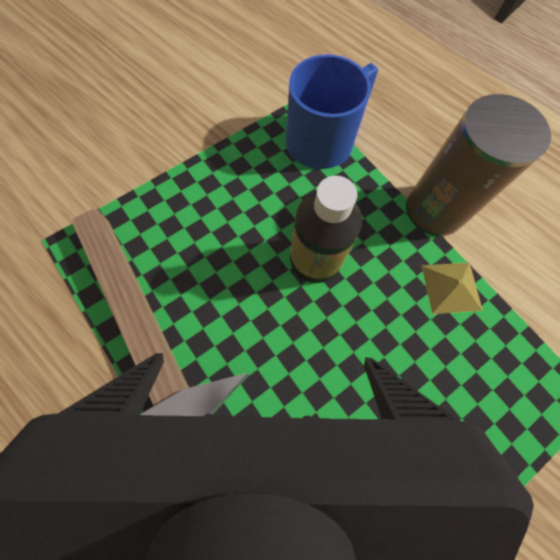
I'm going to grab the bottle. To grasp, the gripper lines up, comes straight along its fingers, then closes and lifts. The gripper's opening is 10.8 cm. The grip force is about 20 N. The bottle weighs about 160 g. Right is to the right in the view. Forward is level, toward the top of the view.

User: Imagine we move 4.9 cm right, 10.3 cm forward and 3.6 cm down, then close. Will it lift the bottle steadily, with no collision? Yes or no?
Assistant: No
